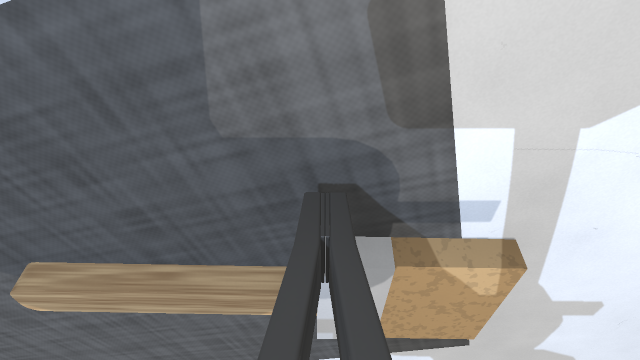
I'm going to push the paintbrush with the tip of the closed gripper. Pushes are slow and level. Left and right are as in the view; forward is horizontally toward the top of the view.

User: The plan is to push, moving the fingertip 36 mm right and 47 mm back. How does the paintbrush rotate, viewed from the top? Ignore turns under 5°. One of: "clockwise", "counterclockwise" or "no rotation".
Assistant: clockwise

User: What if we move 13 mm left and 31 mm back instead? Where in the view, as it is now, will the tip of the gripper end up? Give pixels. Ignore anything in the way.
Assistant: (289, 271)

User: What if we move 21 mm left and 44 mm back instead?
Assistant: (270, 287)
